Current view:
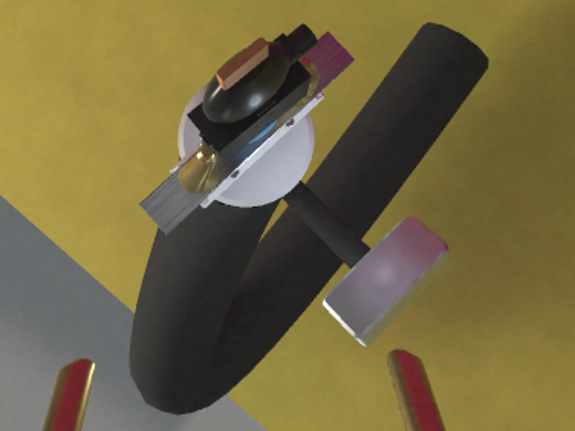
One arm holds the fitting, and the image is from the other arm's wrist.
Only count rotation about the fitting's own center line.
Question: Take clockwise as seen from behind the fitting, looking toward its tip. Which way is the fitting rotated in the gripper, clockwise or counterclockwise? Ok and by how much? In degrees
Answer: 3 degrees counterclockwise
